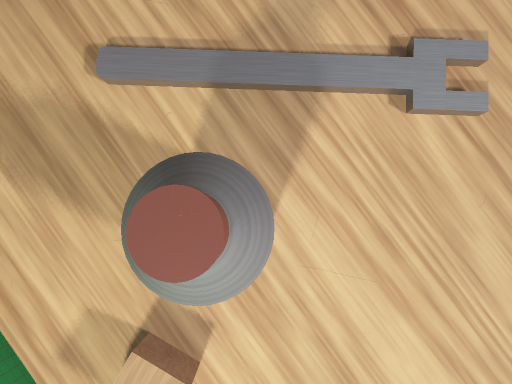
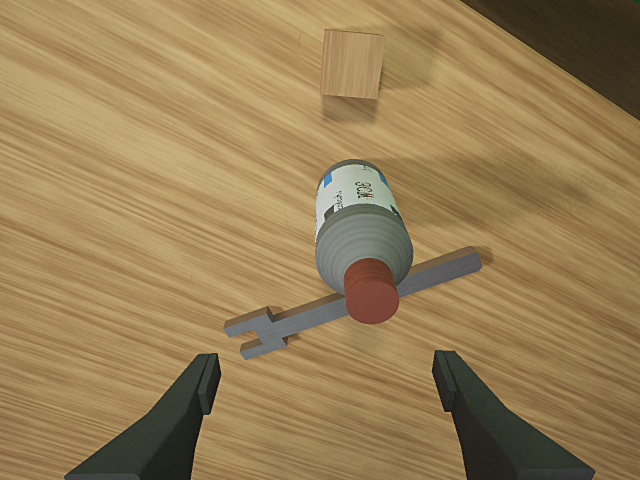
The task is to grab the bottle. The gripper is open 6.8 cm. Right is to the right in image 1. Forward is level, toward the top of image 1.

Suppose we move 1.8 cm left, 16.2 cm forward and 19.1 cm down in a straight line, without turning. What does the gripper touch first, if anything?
Nothing
